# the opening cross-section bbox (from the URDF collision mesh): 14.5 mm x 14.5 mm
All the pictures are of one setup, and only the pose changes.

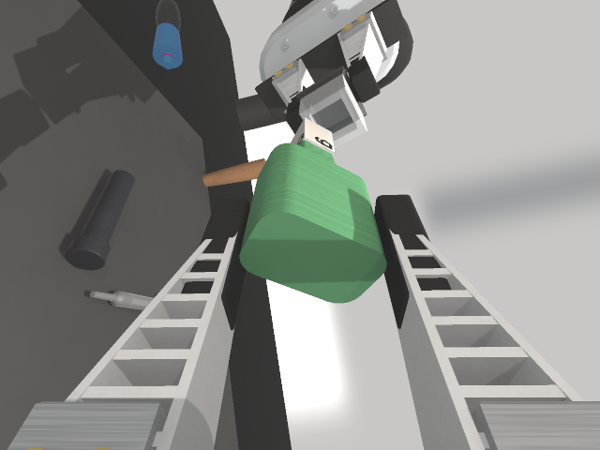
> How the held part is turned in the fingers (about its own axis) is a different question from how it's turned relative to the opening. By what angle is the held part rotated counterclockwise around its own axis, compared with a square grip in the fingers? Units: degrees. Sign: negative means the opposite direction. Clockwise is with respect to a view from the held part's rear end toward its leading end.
-31
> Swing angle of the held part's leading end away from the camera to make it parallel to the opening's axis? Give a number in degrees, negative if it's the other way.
-1
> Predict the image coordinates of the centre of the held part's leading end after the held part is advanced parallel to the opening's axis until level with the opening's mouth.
[310, 134]
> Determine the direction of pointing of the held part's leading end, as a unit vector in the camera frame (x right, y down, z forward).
[0.02, -0.63, 0.78]

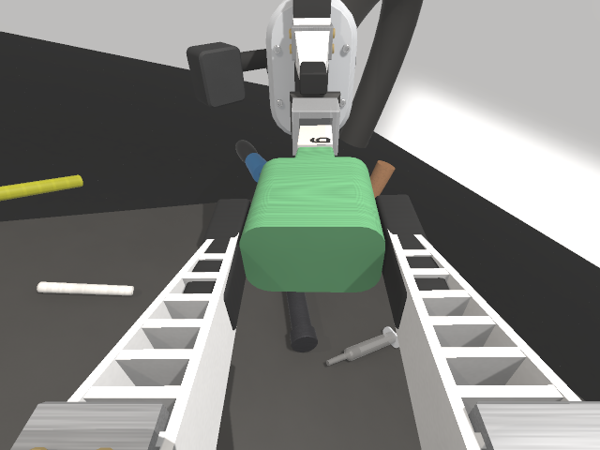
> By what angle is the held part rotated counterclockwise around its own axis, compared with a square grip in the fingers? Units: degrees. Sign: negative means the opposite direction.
0
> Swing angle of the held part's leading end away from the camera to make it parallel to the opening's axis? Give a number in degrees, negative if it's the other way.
-1
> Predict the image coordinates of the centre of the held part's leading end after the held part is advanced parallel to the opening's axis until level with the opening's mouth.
[315, 131]
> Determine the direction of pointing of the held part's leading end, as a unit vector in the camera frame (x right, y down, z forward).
[0.05, -0.61, 0.79]

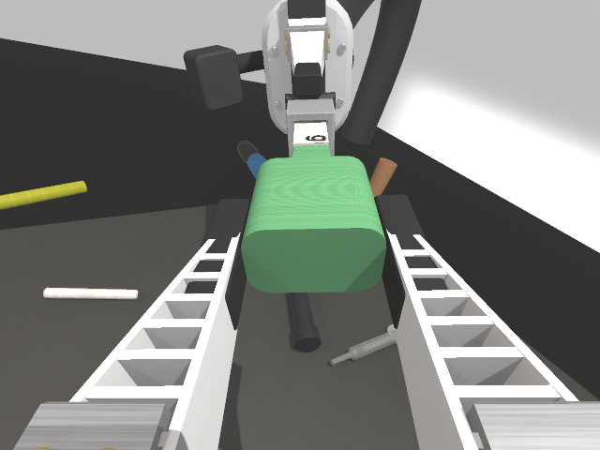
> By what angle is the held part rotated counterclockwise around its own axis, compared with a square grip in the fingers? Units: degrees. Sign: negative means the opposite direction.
0
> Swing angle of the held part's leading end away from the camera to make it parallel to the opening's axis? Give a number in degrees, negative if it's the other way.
0
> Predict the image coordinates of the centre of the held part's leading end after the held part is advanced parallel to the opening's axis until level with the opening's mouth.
[310, 129]
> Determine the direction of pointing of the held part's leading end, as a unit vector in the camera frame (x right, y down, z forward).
[0.02, -0.63, 0.78]

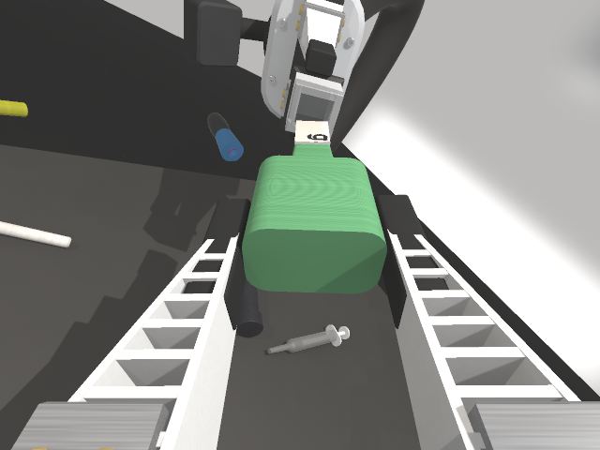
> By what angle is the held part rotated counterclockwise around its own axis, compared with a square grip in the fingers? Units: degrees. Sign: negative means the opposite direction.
-4
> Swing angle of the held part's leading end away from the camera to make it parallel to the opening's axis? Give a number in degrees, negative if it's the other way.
+1
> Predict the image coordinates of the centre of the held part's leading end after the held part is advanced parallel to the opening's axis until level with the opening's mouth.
[311, 125]
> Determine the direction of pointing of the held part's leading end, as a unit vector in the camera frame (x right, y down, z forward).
[0.02, -0.64, 0.77]

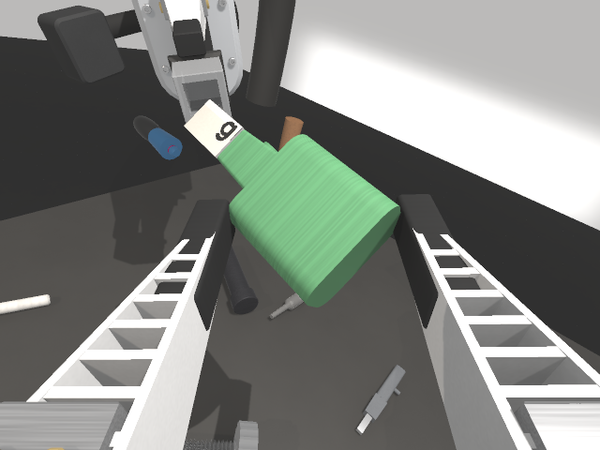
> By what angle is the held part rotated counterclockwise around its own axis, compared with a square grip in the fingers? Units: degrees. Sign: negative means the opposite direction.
+20
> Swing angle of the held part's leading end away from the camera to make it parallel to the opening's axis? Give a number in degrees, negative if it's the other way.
+8
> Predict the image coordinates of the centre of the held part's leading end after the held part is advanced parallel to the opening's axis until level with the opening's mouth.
[201, 87]
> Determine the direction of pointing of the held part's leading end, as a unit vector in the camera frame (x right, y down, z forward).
[-0.66, -0.63, 0.41]

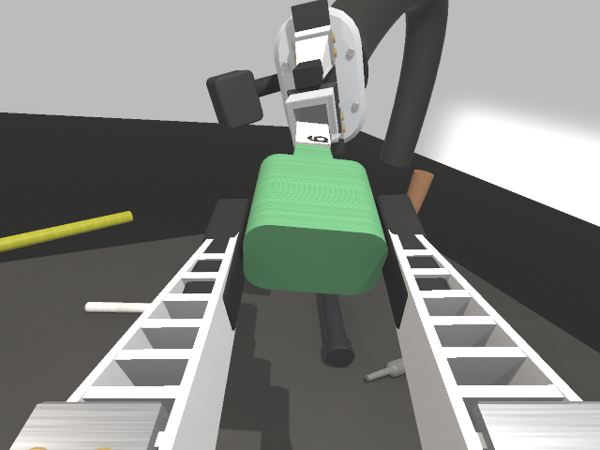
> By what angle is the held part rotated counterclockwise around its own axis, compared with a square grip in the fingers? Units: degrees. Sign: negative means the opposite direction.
-8
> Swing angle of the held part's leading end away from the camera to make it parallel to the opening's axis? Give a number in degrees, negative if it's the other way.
+5
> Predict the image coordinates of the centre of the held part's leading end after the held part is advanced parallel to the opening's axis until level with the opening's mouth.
[312, 128]
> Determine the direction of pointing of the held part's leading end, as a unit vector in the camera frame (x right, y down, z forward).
[0.02, -0.63, 0.78]

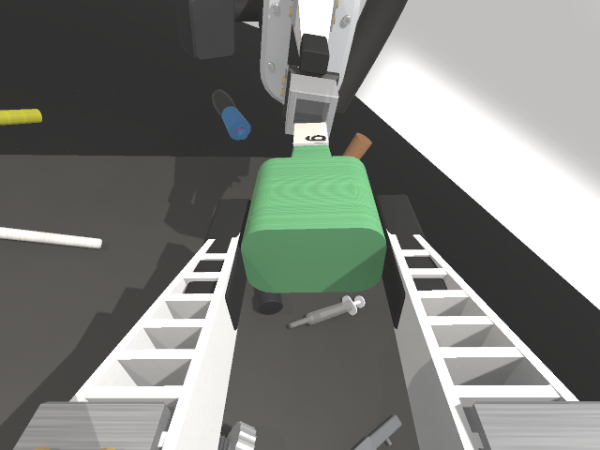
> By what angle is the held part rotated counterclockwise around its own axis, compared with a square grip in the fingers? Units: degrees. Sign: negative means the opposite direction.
0
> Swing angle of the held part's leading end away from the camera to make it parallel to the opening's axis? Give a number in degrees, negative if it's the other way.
-7
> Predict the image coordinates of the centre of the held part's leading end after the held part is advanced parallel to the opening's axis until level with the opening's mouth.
[310, 120]
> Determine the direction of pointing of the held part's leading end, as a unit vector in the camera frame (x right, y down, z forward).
[0.02, -0.63, 0.78]

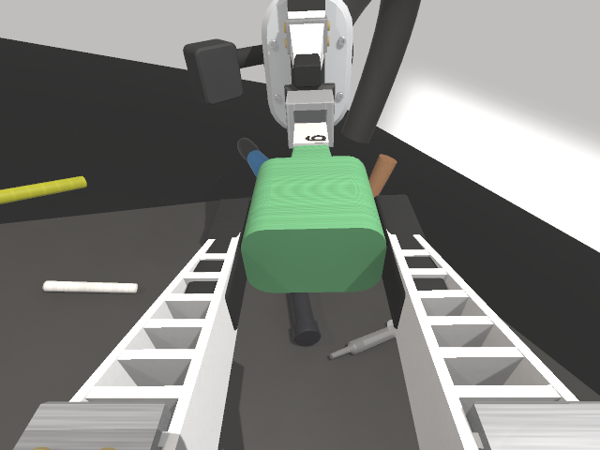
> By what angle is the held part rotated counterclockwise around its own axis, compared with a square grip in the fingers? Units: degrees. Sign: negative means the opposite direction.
0
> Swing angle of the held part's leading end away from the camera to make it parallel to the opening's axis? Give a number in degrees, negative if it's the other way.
0
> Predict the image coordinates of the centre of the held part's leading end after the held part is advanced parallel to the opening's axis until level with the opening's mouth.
[310, 126]
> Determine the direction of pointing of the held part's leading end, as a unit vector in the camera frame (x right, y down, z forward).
[0.02, -0.63, 0.78]
